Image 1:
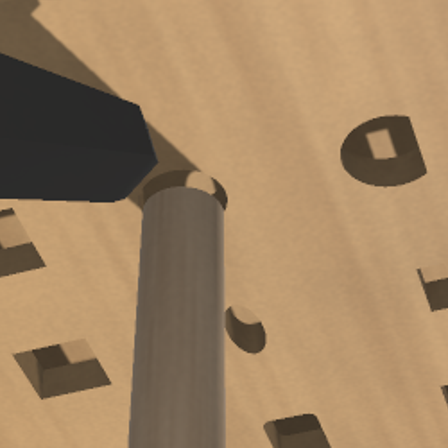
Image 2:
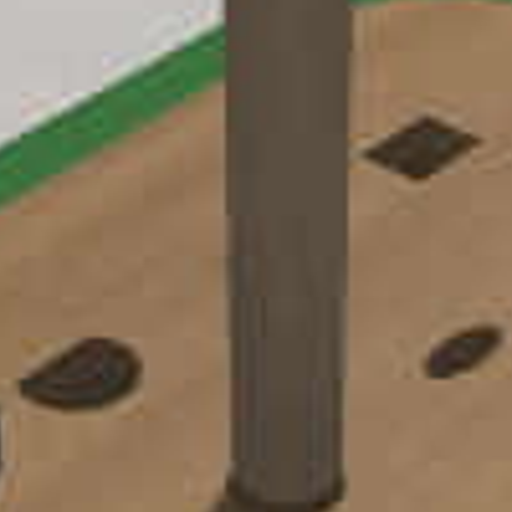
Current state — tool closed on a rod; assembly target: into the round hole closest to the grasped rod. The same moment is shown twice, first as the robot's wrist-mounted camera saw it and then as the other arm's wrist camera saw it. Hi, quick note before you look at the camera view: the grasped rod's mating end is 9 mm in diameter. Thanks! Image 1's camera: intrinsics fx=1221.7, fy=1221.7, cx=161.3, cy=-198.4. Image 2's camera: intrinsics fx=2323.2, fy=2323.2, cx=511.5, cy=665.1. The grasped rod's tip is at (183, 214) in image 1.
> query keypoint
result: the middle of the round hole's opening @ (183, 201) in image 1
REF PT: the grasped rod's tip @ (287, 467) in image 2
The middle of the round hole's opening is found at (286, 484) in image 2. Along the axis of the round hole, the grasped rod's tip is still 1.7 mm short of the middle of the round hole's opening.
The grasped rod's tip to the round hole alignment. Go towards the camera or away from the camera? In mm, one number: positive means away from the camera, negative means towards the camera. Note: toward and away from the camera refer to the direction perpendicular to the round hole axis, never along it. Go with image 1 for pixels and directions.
-0.2
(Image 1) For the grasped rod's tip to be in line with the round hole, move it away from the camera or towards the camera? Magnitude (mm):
0.2 mm towards
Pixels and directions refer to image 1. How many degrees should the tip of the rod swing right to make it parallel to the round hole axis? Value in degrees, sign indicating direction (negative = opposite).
-2.2
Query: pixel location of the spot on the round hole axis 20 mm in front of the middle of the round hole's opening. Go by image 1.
(186, 363)
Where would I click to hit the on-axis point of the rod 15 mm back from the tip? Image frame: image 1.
(179, 336)
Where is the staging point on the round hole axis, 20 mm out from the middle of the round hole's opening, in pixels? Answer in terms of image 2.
(276, 280)
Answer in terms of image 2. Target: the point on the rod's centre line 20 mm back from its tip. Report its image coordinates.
(287, 264)
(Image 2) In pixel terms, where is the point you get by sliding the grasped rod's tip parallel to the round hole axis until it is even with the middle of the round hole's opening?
(287, 483)
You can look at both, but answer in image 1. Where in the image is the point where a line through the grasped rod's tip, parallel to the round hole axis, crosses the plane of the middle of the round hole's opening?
(182, 202)
